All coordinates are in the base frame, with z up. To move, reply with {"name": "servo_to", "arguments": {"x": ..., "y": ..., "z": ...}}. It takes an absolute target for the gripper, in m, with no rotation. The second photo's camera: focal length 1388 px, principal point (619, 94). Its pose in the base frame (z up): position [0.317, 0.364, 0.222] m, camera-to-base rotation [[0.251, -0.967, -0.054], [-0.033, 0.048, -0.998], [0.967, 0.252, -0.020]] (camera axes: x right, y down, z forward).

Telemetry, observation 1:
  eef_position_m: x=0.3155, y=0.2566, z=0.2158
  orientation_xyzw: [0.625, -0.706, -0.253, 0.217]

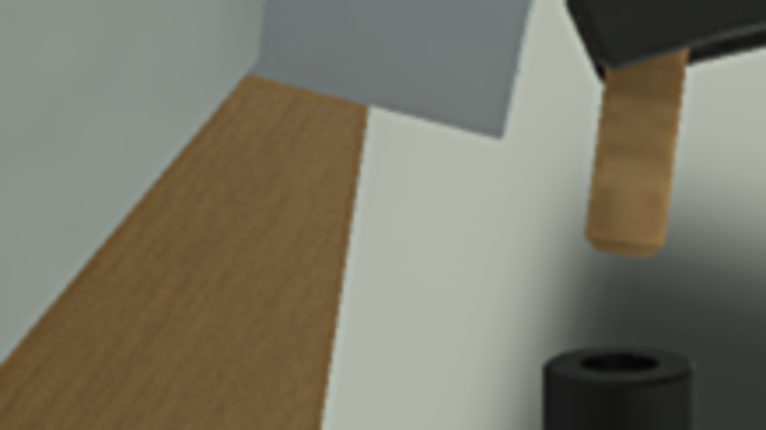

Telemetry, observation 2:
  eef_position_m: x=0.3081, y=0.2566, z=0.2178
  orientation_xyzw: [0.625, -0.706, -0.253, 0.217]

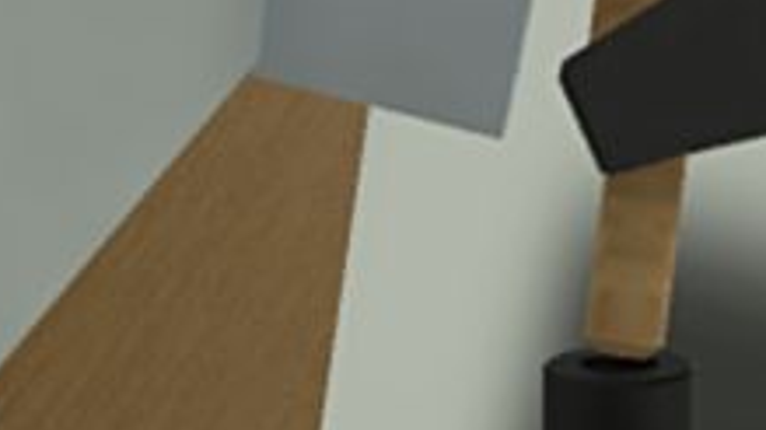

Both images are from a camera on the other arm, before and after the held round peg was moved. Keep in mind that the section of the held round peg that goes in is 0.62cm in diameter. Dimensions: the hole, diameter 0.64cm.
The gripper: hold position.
{"name": "servo_to", "arguments": {"x": 0.3081, "y": 0.2566, "z": 0.2178}}
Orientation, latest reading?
[0.625, -0.706, -0.253, 0.217]
